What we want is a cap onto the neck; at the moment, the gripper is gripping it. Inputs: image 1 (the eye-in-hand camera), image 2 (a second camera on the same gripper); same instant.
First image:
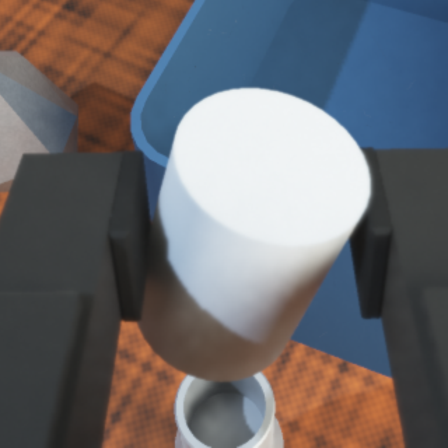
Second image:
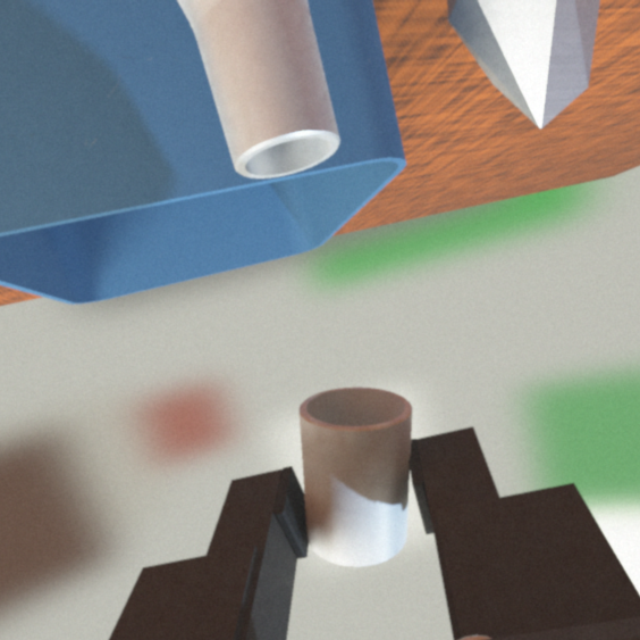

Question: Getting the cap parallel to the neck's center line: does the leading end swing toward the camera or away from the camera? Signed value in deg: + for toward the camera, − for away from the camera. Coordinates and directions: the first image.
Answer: -7

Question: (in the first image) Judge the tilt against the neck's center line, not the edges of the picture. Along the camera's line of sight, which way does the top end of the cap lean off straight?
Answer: Away from the camera

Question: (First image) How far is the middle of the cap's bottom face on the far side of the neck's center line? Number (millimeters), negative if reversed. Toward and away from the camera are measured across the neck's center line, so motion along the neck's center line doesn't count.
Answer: 1

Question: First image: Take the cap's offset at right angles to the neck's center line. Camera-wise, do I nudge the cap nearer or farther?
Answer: nearer

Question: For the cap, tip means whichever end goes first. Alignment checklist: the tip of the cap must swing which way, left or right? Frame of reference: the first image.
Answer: right

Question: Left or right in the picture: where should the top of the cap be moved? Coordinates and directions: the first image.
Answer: Left
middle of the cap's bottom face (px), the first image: [214, 304]
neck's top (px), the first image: [224, 405]
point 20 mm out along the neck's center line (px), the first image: [220, 369]
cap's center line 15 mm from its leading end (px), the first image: [240, 240]
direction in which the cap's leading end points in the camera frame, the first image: [-0.24, 0.70, 0.68]
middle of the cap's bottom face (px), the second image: [355, 405]
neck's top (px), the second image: [288, 158]
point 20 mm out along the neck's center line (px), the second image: [321, 281]
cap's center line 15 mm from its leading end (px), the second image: [356, 473]
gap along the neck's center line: 43 mm
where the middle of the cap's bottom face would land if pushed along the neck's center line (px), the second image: [290, 160]
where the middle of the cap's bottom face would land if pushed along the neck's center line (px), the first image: [224, 398]

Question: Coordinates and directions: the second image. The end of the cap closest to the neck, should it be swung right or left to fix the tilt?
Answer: It should be swung left.

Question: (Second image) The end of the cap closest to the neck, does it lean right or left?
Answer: It leans right.
